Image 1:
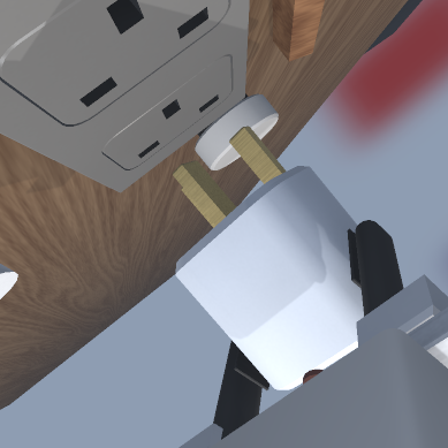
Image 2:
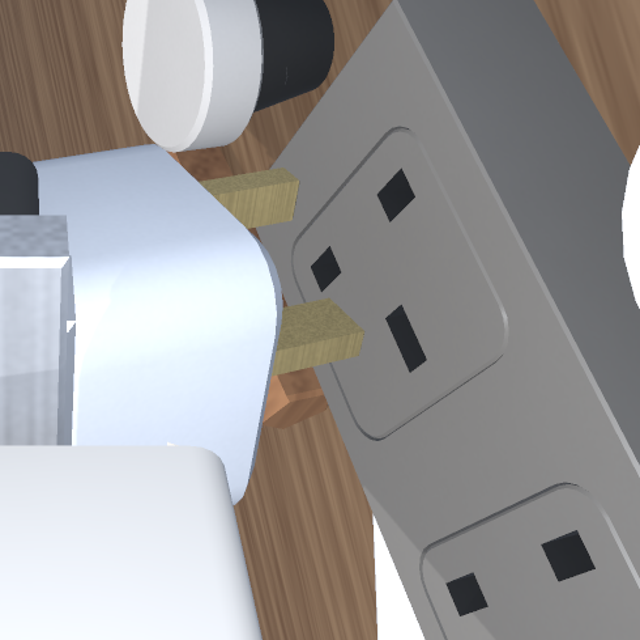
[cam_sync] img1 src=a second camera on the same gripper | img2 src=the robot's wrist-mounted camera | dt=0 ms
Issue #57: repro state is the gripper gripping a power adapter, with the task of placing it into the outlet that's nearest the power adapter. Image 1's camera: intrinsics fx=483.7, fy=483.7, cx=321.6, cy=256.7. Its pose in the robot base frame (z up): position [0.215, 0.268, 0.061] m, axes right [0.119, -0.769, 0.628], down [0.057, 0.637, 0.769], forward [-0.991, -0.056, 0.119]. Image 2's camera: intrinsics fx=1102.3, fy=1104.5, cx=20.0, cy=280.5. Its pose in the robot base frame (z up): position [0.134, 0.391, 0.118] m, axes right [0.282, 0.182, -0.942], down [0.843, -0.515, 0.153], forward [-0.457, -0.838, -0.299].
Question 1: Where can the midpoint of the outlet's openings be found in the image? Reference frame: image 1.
(175, 117)
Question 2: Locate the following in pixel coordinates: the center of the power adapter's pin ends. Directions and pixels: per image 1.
(197, 162)
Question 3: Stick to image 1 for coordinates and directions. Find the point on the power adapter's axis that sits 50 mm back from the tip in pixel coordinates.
(313, 299)
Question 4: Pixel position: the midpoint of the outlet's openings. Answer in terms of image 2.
(384, 291)
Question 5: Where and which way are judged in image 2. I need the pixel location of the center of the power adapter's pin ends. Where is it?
(315, 295)
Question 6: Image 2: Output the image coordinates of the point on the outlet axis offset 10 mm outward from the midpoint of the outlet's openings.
(324, 302)
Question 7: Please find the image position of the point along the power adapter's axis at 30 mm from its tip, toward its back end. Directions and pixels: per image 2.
(117, 337)
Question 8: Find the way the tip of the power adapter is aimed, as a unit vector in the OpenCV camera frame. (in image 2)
[0.94, -0.18, 0.30]
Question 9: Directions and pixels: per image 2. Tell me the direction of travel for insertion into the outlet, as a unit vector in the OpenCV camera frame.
[0.94, -0.15, 0.30]
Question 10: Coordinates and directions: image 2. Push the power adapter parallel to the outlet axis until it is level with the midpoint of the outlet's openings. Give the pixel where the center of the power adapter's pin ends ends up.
(394, 281)
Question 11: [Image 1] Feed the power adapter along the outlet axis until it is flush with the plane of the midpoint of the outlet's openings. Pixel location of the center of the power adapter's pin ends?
(166, 124)
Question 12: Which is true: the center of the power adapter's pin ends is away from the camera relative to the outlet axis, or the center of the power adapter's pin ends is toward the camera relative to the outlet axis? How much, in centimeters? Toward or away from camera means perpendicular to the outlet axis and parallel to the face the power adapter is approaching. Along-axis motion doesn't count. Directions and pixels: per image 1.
0.0 cm
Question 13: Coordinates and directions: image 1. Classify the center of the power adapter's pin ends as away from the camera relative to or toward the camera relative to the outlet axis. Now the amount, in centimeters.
0.0 cm
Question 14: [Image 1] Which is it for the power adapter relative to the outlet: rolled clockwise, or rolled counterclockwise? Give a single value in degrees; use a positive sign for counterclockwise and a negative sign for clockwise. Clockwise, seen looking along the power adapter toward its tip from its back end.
30
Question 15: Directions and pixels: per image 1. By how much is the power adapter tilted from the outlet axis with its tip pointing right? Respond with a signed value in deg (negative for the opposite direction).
0
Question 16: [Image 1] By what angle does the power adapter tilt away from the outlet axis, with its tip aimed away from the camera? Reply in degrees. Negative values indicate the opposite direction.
1
